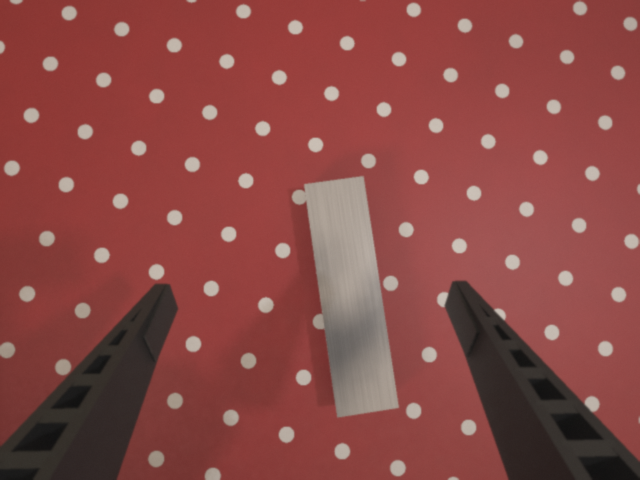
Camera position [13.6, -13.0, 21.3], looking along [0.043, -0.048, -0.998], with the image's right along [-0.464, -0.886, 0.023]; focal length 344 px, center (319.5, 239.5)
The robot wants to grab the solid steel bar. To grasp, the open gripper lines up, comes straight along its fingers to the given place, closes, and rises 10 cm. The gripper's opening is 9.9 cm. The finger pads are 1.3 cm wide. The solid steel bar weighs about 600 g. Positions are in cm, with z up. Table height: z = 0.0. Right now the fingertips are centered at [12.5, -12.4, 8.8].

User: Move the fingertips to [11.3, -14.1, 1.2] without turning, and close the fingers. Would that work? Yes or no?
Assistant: Yes
